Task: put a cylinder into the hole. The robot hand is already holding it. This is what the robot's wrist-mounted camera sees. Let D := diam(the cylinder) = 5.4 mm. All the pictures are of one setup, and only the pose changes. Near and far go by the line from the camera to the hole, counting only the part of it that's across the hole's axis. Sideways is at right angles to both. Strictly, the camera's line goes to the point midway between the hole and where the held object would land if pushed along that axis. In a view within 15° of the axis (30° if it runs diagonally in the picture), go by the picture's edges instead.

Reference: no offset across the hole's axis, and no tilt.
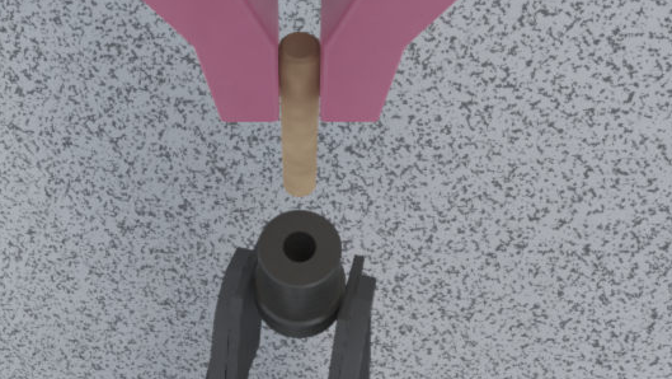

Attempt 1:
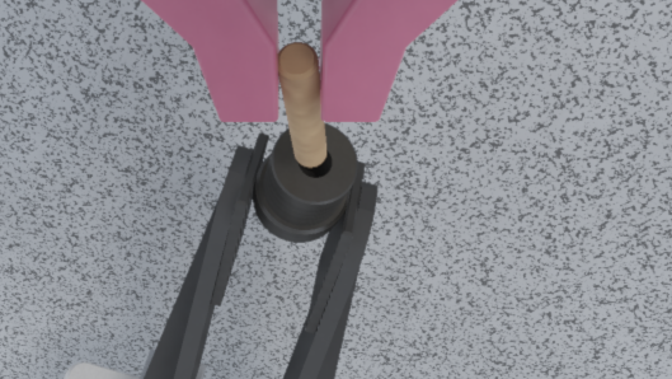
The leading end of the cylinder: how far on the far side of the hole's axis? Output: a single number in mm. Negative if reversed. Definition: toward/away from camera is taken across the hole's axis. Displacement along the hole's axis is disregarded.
-3.2
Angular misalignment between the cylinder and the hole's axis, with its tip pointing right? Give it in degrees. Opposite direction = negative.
10
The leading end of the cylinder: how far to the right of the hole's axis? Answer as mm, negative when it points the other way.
-1.3
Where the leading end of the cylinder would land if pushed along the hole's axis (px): (301,173)
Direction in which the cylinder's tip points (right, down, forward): [0.06, 0.40, 0.92]
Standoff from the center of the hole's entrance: 11.3 mm
